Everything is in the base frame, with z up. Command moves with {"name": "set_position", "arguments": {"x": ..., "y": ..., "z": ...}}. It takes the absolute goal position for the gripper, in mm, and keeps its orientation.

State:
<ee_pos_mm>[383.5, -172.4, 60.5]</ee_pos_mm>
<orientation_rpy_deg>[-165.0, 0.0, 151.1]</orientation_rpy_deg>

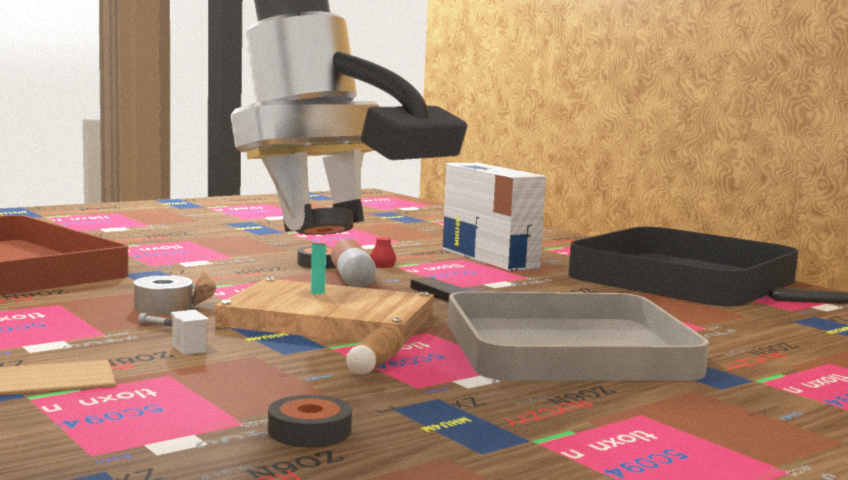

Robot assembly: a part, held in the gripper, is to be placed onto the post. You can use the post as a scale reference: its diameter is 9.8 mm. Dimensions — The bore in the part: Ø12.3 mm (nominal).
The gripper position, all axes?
[383.5, -172.4, 60.5]
